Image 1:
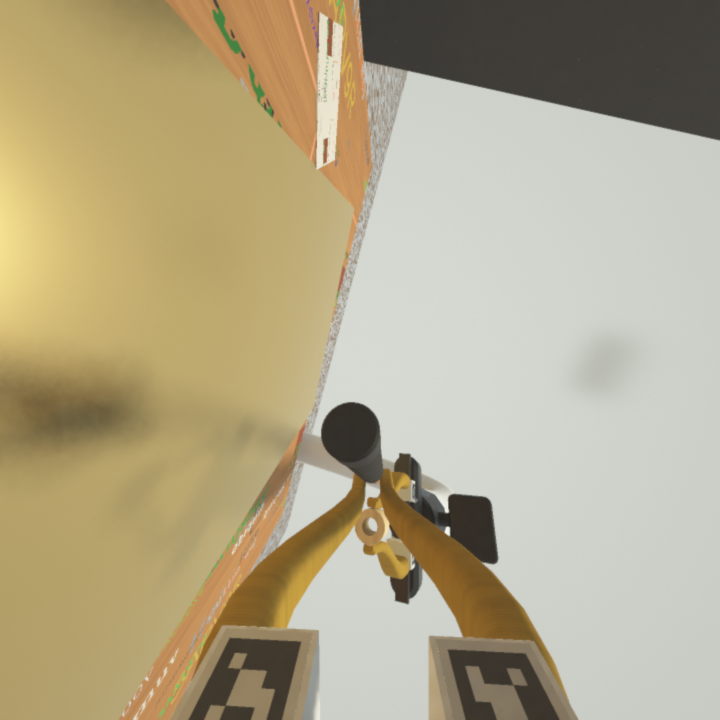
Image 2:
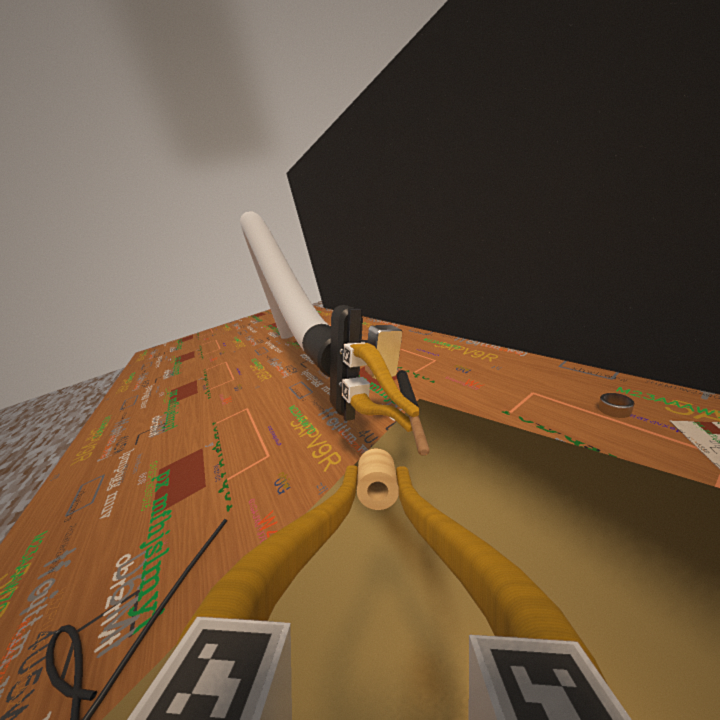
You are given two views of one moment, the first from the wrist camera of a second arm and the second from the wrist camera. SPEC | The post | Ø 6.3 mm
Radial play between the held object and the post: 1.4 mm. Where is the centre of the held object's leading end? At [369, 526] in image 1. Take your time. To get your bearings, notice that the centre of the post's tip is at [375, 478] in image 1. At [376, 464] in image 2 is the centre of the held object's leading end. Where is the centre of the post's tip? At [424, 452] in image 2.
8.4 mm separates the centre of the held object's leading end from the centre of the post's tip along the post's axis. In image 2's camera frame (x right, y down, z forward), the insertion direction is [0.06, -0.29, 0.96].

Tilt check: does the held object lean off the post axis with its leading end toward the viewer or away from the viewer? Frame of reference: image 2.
Away
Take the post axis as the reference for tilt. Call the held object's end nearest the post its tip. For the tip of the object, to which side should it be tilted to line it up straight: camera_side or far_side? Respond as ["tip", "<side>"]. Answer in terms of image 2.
["tip", "camera_side"]
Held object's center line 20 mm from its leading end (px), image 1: [375, 523]
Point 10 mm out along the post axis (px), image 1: [376, 479]
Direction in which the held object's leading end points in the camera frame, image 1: [-0.22, -0.44, -0.87]
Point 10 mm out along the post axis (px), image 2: [427, 465]
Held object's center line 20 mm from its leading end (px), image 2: [377, 491]
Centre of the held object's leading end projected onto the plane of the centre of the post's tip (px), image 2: [376, 454]
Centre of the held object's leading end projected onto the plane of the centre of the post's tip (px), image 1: [368, 528]
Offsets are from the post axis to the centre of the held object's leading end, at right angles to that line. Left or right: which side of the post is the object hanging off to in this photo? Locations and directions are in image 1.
left
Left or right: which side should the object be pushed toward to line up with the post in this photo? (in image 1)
right
